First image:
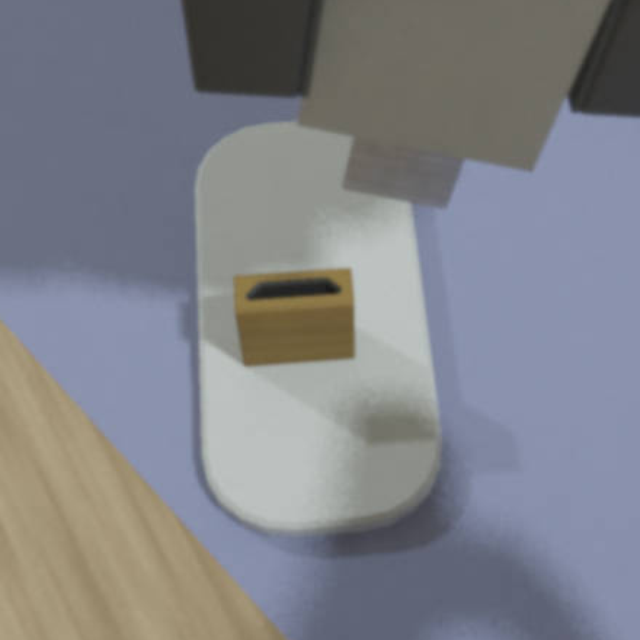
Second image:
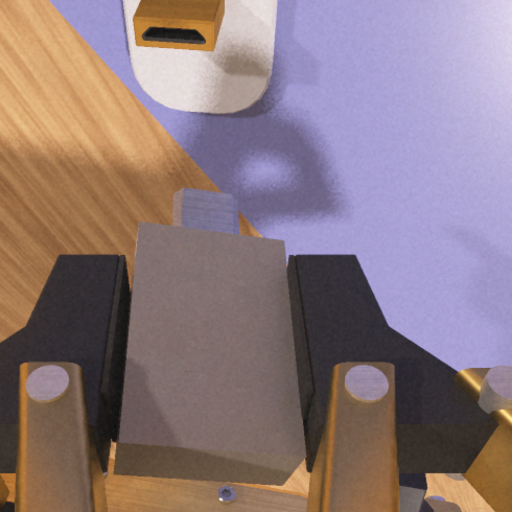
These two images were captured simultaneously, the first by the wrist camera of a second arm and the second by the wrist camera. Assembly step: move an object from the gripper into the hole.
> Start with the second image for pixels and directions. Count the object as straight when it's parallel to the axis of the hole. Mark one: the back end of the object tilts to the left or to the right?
right

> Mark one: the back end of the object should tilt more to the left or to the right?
left

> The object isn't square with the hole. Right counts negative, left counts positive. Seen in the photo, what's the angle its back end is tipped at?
-9°

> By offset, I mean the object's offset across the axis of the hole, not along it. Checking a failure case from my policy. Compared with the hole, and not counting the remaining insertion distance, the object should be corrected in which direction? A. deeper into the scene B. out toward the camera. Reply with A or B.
B

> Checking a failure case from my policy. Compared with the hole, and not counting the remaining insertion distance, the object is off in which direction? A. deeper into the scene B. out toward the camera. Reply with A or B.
A

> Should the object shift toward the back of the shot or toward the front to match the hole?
Toward the front

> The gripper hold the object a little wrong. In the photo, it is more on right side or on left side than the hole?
Right side

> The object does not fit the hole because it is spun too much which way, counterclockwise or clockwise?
clockwise
